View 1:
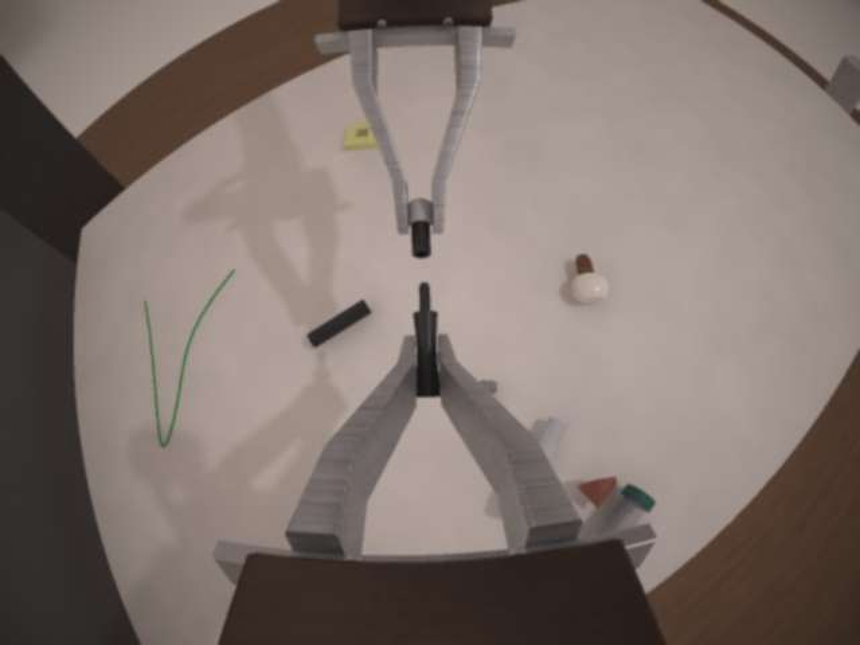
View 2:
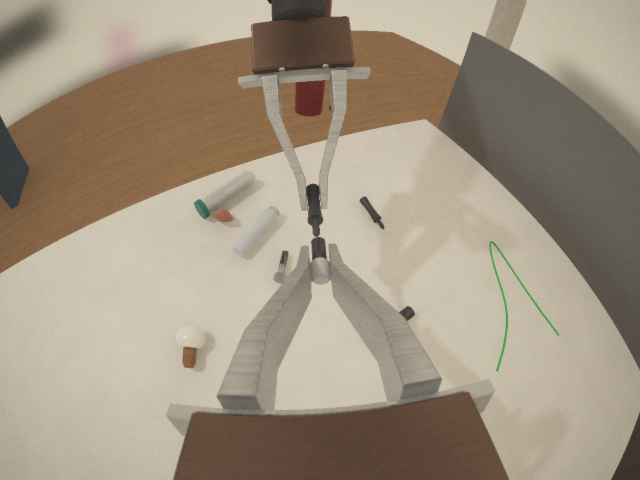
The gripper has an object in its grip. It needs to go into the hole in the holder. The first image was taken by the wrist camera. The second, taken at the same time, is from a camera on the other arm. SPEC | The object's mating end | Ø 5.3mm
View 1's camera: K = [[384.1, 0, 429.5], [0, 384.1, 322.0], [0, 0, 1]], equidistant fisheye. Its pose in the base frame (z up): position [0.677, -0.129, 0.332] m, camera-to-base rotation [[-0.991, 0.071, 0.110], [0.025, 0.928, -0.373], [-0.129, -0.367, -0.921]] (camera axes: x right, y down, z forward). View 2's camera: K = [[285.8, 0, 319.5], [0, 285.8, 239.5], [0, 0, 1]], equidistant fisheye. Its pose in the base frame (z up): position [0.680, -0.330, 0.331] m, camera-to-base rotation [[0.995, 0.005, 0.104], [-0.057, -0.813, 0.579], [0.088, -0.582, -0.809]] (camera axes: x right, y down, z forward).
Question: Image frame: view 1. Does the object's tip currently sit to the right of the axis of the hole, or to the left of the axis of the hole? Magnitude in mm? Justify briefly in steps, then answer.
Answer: Leading end at (424, 283), hole at (421, 254)
Gap along the axis ≈ 11.7 mm
Pushed straight in, it lands at (423, 261)
Its miss has a component of 1.8 px right
Scale that way ≈ 2.11 px/mm
Offset = 1.8 / 2.11 = 0.9 mm
Final answer: right, 0.9 mm

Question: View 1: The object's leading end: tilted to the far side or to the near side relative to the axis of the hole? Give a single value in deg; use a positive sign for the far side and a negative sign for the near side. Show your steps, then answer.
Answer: If it were straight, the object would be seen about 66° from end-on
It's seen about 70° from end-on
Its rear end leans 70 - 66 = 4° to the far side, so its leading end points to the near side
Final answer: -4

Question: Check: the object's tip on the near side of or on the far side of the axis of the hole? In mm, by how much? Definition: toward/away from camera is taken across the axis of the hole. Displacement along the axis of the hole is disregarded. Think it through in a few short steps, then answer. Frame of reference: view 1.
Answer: View 1: leading end at (424, 283), hole at (421, 254)
View 2: leading end at (316, 235), hole at (318, 241)
Let g be the gap along the axis, d the offset away from view 1's camera, and s the offset to the right in view 1
s ≈ 0.9 mm
In view 1 it looks 13.7 mm out along the axis: 0.88 g + 0.47 d = 13.7
In view 2 it looks 4.5 mm out along the axis: 0.78 g - 0.63 d = 4.5
Solving: g = 11.7 mm, d = 7.3 mm
Final answer: far side, 7.3 mm
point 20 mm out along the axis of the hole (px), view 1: (422, 293)
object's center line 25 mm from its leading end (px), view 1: (426, 335)
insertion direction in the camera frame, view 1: [-0.03, -0.95, 0.31]
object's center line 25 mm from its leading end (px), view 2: (314, 211)
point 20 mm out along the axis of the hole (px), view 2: (316, 219)
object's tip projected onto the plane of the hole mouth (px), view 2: (317, 248)

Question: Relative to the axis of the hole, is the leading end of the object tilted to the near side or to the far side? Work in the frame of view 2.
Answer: near side
